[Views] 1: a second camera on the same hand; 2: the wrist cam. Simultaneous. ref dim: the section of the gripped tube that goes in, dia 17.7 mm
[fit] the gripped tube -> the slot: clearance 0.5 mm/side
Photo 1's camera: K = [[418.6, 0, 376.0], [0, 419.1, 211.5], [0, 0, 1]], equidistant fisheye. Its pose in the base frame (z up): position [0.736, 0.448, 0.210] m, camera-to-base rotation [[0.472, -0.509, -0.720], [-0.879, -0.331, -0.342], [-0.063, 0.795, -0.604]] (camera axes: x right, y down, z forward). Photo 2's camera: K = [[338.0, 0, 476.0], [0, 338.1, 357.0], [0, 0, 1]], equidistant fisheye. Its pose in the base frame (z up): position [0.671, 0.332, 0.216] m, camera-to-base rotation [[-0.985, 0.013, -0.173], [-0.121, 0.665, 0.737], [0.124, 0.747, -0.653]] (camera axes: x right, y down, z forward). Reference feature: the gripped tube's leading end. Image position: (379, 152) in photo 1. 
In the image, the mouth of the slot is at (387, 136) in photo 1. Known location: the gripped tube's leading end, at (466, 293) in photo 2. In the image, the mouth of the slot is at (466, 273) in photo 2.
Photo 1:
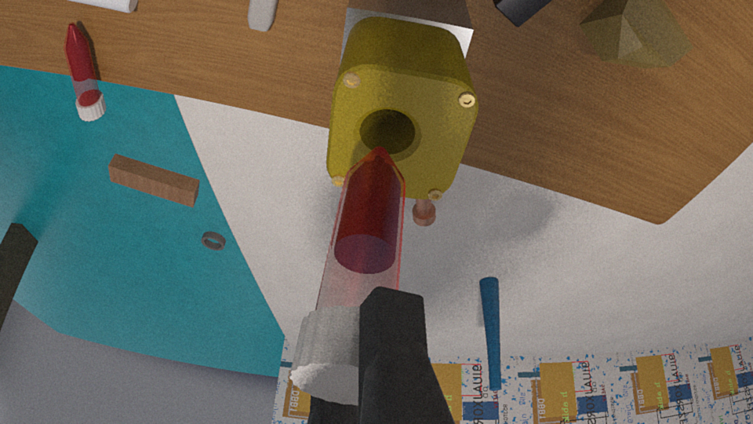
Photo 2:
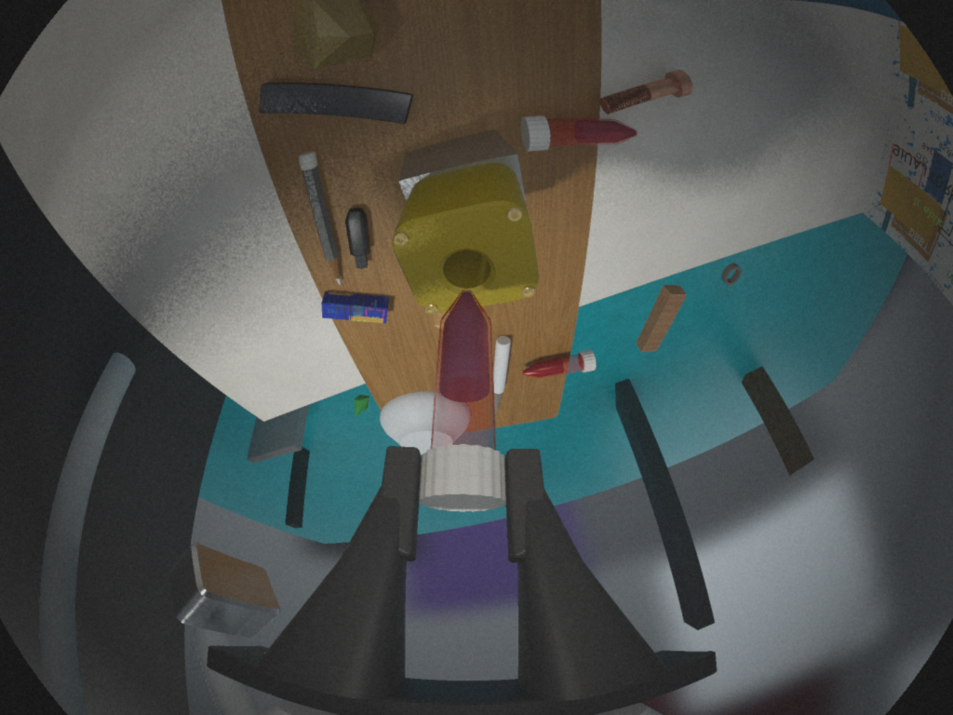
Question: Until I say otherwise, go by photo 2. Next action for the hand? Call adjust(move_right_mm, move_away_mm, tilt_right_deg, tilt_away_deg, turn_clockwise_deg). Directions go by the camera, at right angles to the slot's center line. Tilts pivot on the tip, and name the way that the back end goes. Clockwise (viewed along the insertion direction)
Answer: adjust(-0.2, -2.3, 0, -3, 0)
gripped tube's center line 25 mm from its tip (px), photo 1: (371, 207)
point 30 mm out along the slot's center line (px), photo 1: (384, 198)
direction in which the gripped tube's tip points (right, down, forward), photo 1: [0.09, -0.70, 0.71]
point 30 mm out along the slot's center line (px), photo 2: (465, 327)
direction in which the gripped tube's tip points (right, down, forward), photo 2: [0.00, -0.80, 0.60]
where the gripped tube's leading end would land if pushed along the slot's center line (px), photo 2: (467, 277)
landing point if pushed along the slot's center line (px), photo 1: (380, 134)
